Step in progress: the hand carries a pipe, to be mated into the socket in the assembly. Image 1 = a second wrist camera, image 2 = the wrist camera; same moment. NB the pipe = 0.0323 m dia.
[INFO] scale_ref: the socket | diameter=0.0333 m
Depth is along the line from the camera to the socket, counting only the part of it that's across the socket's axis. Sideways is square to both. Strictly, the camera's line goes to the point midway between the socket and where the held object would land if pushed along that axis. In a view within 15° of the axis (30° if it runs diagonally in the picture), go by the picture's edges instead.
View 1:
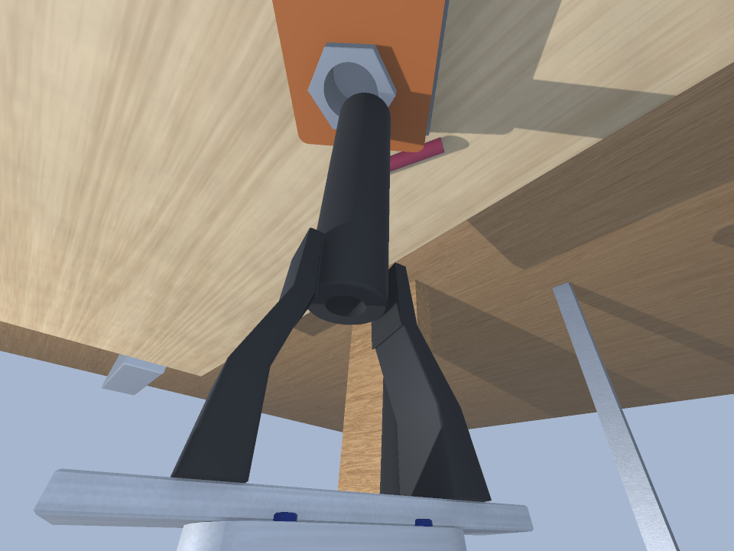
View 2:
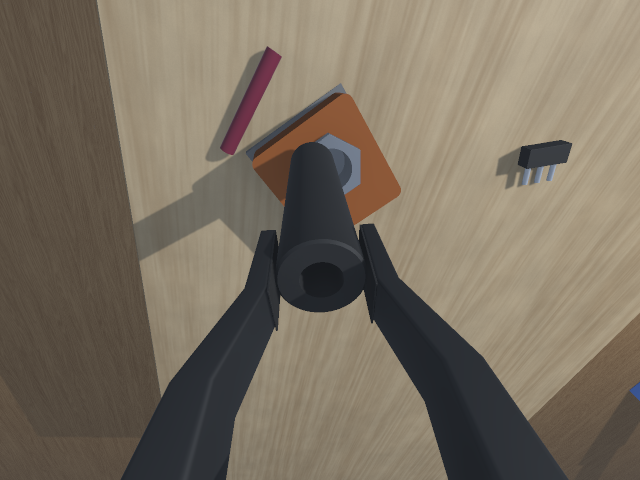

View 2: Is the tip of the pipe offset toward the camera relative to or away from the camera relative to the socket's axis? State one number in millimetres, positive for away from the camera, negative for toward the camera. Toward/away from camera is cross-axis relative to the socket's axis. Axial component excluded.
-13.0

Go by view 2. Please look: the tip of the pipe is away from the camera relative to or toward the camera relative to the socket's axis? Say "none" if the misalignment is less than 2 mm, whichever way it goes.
toward

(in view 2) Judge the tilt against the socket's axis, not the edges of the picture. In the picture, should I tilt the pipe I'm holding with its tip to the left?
Yes

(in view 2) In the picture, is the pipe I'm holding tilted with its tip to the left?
No
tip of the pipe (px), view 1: [364, 119]
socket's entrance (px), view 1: [350, 93]
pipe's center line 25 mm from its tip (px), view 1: [362, 142]
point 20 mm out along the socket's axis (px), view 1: [344, 109]
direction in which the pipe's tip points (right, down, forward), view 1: [0.05, -0.81, 0.58]
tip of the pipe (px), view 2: [312, 164]
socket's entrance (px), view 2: [331, 170]
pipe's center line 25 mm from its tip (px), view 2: [313, 175]
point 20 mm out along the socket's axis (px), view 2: [336, 178]
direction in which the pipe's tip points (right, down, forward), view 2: [-0.06, -0.51, 0.86]
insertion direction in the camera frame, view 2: [-0.17, -0.46, 0.87]
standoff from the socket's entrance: 3.3 mm
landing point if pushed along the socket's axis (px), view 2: [311, 163]
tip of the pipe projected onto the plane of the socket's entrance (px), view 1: [365, 117]
